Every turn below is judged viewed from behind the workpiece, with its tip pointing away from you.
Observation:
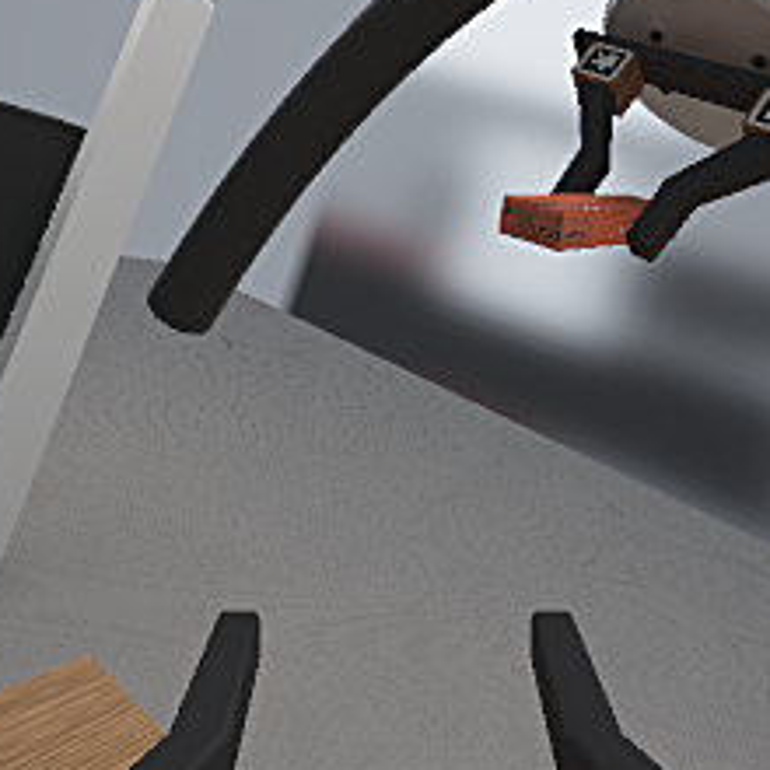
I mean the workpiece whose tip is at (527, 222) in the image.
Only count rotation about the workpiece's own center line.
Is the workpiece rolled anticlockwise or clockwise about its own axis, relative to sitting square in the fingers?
clockwise
